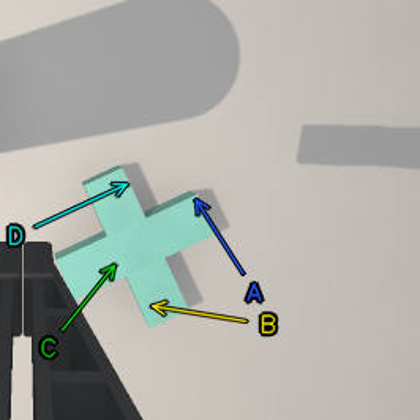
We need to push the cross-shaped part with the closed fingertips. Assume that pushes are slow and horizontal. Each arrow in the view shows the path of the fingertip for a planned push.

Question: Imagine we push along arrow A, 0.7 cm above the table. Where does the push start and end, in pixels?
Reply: From [243, 273] to [196, 200]

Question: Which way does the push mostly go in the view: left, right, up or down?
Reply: up

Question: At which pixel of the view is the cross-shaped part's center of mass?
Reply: [133, 243]

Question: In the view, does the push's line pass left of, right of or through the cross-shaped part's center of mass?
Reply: Right of it

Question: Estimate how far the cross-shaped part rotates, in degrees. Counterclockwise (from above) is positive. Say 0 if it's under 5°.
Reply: 28
